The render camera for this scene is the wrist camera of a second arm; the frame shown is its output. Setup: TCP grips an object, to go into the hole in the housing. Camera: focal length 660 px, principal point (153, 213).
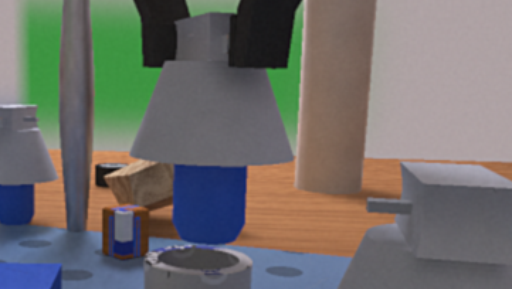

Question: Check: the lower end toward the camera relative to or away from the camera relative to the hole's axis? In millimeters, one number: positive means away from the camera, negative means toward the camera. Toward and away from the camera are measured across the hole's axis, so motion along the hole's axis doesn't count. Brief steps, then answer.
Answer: Lower end at (207, 238), hole at (198, 258)
Gap along the axis ≈ 6.2 mm
Pushed straight in, it lands at (207, 256)
Its miss has a component of 2.0 px away from the camera
Scale that way ≈ 0.8 px/mm
Offset = 2.0 / 0.8 = 2.5 mm
Final answer: 2.5

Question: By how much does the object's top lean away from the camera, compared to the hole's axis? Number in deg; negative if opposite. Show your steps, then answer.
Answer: If it were straight, the object would be seen about 77° from end-on
It's seen about 77° from end-on
Its top leans 77 - 77 = 0°
Final answer: 0

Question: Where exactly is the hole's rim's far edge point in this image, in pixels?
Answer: (198, 248)

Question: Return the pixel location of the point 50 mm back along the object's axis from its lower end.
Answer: (213, 81)

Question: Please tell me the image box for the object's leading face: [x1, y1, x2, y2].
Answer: [180, 231, 235, 244]

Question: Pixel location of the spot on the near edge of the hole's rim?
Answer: (197, 269)

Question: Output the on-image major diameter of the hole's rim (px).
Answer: 82 px

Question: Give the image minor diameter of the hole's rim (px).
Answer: 22 px

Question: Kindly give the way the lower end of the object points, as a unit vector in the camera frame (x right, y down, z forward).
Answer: [-0.02, 0.98, 0.20]

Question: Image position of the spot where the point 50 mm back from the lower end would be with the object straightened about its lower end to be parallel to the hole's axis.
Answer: (214, 81)
